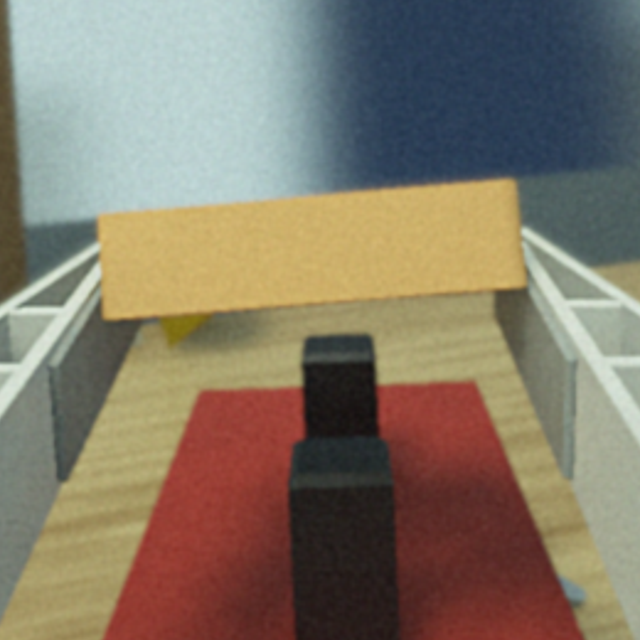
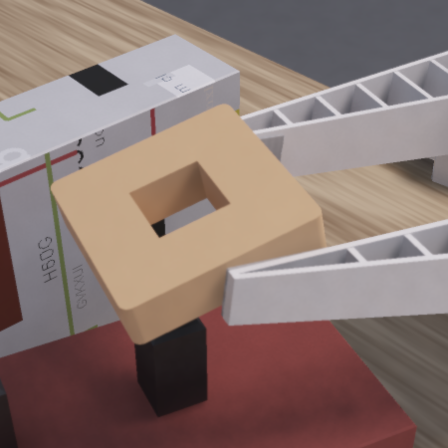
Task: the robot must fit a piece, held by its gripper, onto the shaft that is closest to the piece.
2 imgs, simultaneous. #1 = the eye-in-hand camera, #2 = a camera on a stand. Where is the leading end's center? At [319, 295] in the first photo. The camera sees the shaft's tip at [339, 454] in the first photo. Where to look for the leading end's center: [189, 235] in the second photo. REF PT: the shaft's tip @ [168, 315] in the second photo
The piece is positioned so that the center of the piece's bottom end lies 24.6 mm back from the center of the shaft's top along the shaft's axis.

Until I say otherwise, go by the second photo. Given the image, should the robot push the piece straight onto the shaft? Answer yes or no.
No. Swing the piece's top 10.5° to the right and 6.9° further from the camera, pivoting on its leading end. Move the piece 0.006 m to the left. Then guide it straight on.
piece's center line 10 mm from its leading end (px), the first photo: [313, 221]
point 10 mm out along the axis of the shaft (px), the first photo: [336, 385]
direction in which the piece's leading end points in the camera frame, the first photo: [0.08, 0.98, -0.15]
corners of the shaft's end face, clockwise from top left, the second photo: [137, 308], [180, 294], [199, 322], [155, 336]
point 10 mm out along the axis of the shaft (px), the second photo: [166, 285]
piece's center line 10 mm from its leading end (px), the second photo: [180, 204]
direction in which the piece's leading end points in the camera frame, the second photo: [0.21, 0.64, 0.74]
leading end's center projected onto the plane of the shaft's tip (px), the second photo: [191, 312]
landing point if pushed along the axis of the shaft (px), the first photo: [327, 472]
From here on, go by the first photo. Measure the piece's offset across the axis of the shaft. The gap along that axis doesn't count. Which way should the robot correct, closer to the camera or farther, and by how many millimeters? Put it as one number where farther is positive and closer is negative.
+6 mm
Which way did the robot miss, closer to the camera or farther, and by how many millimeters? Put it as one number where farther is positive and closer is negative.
-6 mm
